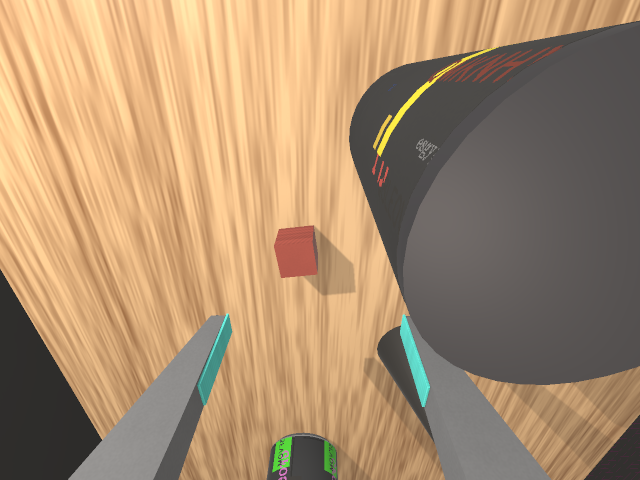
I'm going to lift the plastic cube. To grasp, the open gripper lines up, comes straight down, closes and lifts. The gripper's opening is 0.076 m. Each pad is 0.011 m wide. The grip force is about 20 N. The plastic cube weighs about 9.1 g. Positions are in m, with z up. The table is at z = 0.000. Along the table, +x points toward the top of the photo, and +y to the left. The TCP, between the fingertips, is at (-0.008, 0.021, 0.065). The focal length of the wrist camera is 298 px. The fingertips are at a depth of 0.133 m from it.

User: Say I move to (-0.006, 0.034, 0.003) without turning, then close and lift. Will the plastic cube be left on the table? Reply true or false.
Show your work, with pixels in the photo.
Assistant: Open fingertips: (236, 248) and (357, 249)
Their height above the table: 0.003 m
Way in: clear.
The fingers overlap it by 0.019 m from their tips.
Width at the pads: 0.022 m
Once gripped, the pads press on it head-on.
Weight: about 9.1 g
Center of mass: (297, 251), 0.003 m horizontally from the middle of where it's gripped
The pads can hold that.
Answer: false
